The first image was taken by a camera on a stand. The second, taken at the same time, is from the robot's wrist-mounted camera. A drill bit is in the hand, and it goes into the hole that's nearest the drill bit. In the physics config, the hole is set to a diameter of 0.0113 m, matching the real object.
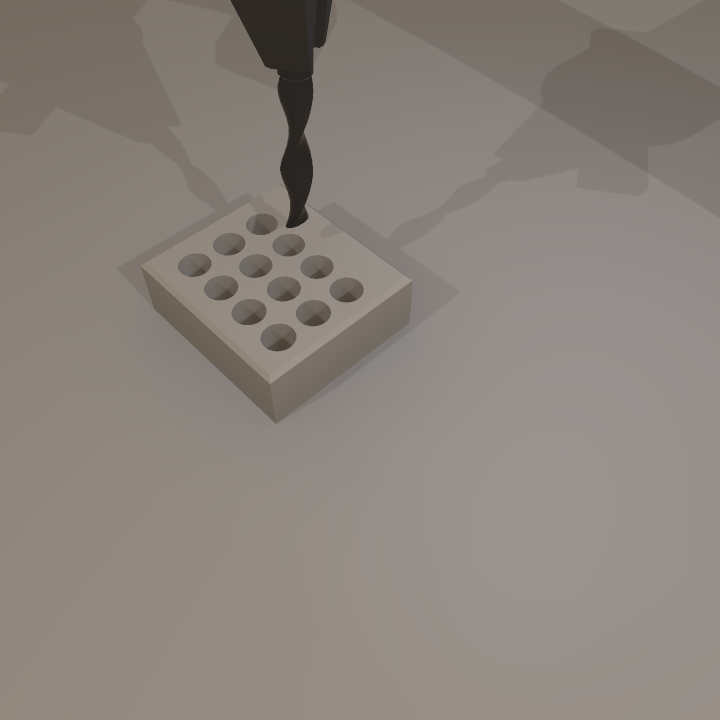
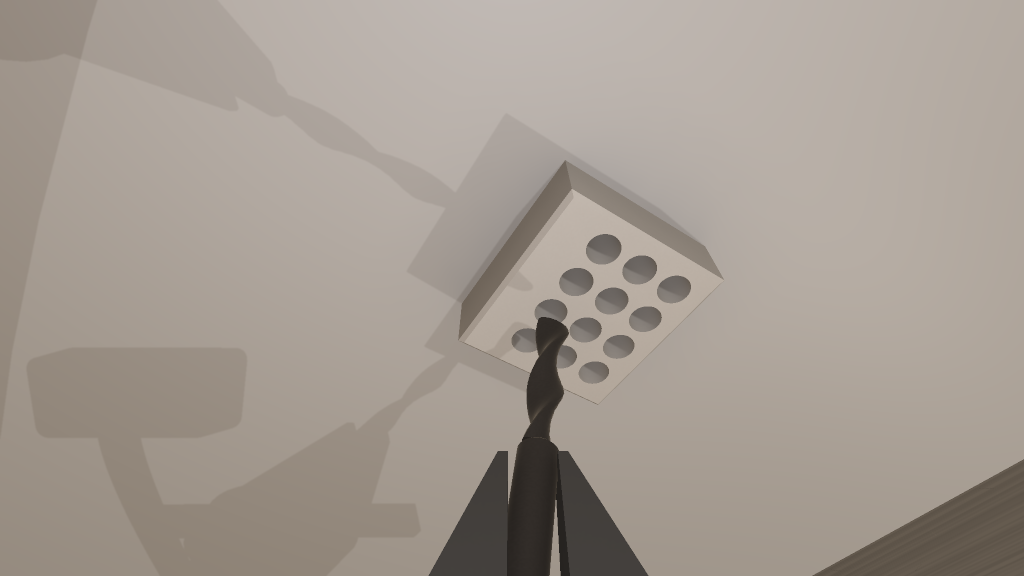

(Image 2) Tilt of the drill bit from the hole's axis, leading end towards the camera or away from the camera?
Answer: Away
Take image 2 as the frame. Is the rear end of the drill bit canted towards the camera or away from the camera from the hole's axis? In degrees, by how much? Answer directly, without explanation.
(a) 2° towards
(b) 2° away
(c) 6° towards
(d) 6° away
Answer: a
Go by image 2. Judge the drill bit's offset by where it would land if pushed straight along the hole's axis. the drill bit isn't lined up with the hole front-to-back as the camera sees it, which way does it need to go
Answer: back, away from the camera
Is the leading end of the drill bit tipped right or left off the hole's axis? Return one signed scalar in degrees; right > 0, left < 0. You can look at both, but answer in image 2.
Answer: 8
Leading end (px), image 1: [297, 221]
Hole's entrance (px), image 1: [288, 245]
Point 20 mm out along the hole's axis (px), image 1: [284, 200]
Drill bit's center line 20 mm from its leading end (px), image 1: [296, 167]
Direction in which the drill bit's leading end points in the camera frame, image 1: [-0.05, 0.72, 0.70]
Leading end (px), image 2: [553, 325]
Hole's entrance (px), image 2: [550, 312]
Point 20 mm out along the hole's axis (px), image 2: [555, 351]
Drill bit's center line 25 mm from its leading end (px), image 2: [546, 379]
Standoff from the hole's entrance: 11.7 mm
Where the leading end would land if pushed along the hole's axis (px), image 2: [550, 303]
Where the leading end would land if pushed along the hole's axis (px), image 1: [299, 246]
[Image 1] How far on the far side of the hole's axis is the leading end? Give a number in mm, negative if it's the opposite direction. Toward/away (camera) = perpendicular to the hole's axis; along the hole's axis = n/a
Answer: -1.1
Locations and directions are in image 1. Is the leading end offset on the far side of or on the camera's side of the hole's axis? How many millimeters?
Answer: 1.1 mm to the camera's side
